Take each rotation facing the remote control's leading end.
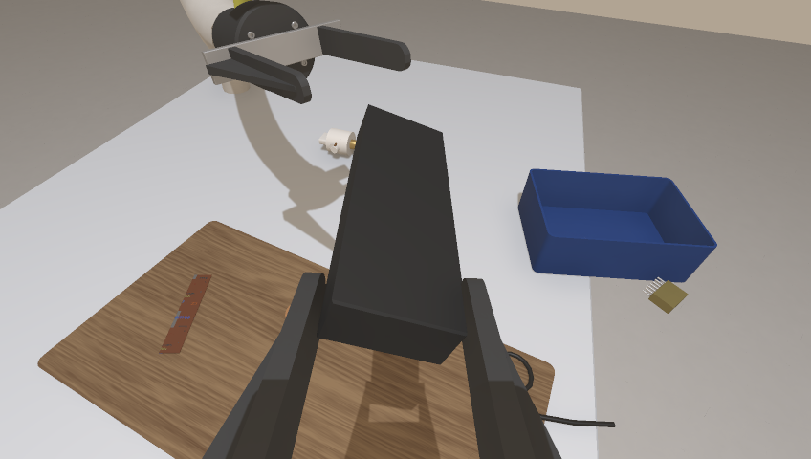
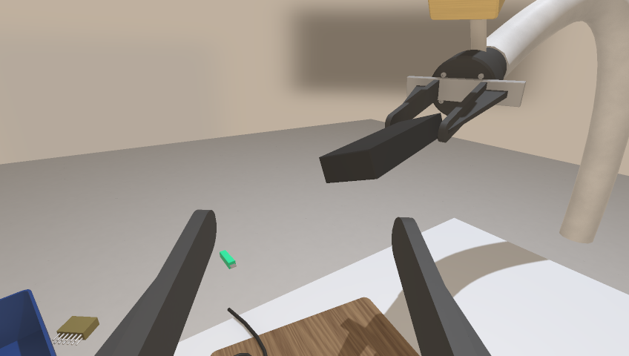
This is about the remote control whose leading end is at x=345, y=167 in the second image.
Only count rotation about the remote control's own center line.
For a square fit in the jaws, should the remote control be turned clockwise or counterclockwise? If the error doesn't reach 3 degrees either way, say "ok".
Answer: clockwise
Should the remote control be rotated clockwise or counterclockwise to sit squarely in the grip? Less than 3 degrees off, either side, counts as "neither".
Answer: clockwise
